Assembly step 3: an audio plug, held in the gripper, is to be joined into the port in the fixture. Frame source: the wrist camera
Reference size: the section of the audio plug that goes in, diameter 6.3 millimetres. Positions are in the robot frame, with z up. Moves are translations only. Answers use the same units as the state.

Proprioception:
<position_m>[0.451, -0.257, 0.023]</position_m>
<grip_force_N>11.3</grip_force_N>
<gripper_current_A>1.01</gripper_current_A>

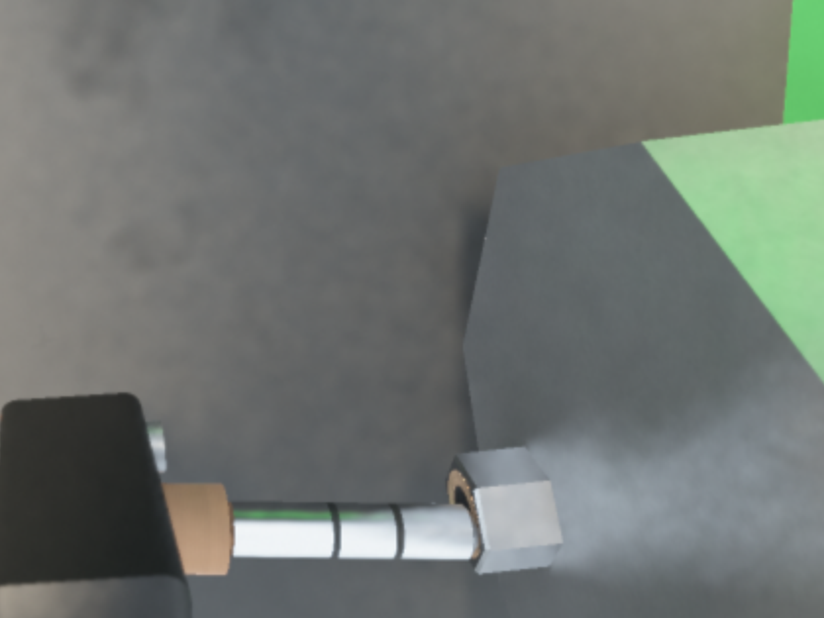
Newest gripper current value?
1.01 A
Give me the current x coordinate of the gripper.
0.451 m
